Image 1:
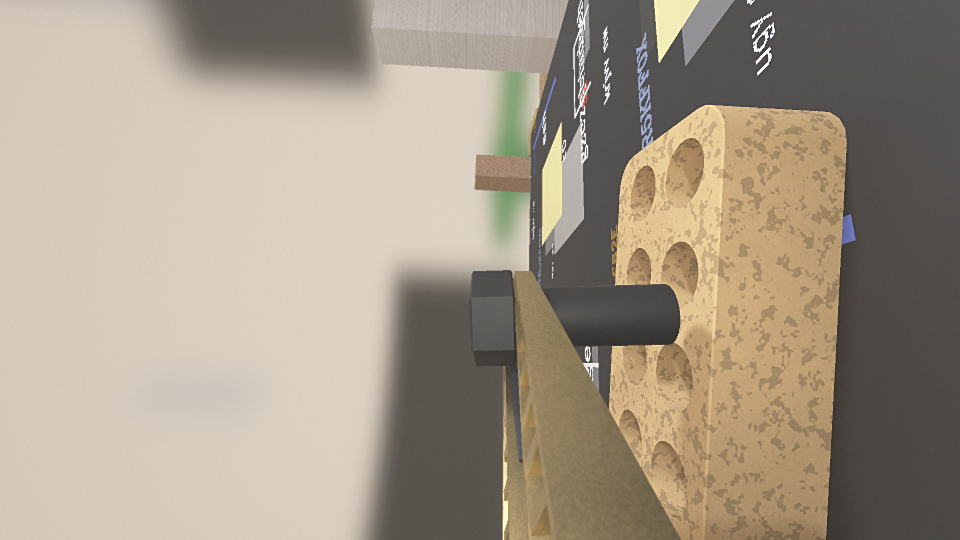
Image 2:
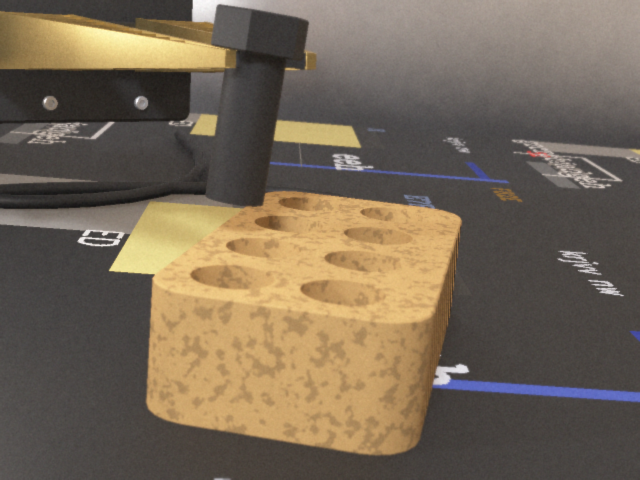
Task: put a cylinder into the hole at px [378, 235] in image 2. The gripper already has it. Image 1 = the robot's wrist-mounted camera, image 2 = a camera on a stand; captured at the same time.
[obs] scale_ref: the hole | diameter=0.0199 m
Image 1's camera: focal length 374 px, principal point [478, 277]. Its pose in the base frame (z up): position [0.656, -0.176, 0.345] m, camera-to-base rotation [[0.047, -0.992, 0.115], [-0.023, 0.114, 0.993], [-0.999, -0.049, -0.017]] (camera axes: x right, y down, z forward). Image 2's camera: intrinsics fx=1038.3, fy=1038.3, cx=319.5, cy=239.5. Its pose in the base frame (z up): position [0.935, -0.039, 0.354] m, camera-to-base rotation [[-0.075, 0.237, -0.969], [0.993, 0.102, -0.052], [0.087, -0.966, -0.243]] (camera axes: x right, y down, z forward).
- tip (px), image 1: [665, 314]
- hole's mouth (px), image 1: [633, 356]
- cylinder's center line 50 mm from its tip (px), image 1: [476, 318]
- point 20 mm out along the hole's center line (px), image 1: [579, 354]
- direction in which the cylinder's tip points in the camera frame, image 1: [1.00, -0.03, -0.05]
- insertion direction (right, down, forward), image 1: [1.00, 0.05, 0.02]
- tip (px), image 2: [234, 200]
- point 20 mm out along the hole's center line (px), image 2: [385, 166]
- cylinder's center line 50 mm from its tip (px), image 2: [263, 15]
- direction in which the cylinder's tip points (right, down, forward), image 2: [-0.17, 0.97, 0.18]
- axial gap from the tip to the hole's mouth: 9.2 mm
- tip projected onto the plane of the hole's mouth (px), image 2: [232, 233]
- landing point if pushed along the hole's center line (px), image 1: [700, 315]
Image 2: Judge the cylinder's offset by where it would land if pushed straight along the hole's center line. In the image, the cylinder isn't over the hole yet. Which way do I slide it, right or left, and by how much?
Right, 41.0 mm
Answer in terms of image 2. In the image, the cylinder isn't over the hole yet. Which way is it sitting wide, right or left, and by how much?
Left, 41.0 mm
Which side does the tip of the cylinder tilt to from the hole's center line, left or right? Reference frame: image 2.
left
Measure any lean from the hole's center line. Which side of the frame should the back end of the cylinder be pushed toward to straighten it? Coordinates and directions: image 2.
Left
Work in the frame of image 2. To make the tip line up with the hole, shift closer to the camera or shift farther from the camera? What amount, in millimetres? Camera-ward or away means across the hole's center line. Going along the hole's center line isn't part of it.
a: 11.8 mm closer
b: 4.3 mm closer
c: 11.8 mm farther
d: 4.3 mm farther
c
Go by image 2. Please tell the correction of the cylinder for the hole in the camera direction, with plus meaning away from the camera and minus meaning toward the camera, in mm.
+11.8 mm
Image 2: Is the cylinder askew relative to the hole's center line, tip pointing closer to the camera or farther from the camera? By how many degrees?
closer, 4 degrees
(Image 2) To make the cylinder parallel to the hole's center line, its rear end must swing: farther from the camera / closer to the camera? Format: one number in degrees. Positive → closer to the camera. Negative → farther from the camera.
+4
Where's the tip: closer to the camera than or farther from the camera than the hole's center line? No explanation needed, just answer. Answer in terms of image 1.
closer
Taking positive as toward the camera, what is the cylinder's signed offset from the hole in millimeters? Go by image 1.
+40.5 mm
